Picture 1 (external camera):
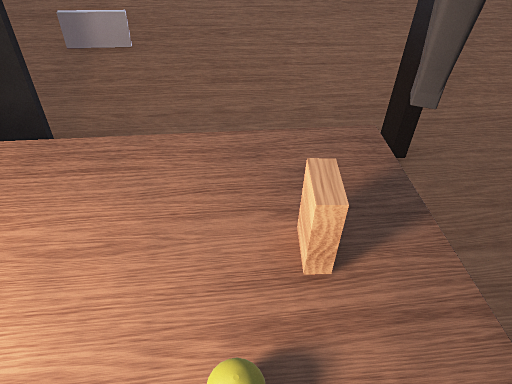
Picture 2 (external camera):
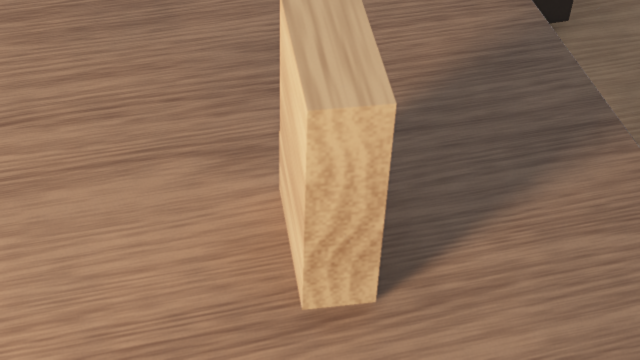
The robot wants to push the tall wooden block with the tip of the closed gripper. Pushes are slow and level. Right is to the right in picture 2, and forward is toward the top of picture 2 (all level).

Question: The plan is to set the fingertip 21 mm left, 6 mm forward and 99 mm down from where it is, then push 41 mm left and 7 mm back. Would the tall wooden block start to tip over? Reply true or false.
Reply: true

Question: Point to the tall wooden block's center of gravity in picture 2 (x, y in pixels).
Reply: [329, 153]
